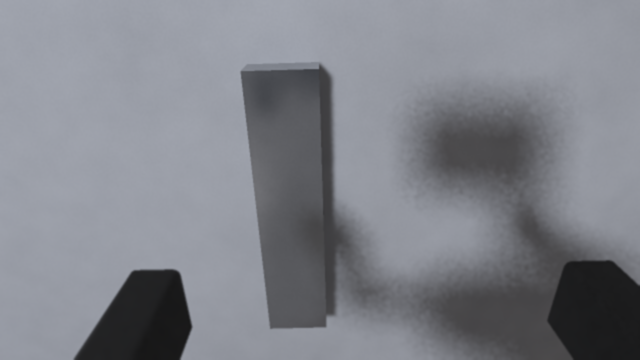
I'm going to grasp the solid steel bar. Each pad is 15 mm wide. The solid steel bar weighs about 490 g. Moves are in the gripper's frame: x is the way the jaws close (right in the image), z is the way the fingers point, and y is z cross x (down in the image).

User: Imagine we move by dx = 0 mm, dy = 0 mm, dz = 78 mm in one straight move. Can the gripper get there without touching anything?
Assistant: Yes

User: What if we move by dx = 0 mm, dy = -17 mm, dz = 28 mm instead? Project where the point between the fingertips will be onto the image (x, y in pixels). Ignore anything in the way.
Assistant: [359, 172]

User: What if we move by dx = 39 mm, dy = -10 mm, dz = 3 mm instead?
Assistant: [548, 248]

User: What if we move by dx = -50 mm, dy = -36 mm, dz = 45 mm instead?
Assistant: [180, 90]
